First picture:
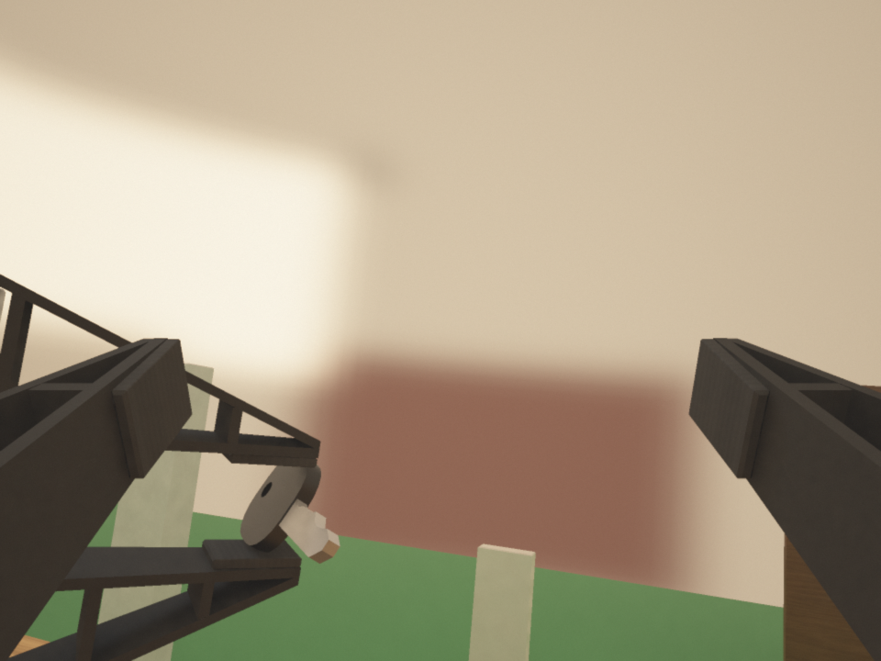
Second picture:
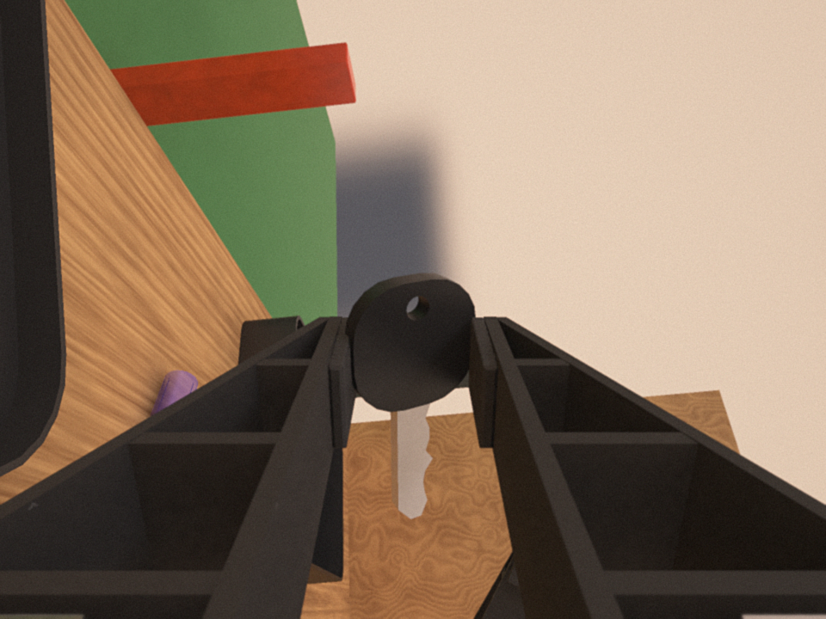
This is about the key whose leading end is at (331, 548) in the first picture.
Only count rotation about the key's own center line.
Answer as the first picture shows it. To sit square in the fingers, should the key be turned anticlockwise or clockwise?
Anticlockwise
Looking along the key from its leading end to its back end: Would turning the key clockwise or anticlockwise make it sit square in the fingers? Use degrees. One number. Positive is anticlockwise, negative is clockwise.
28
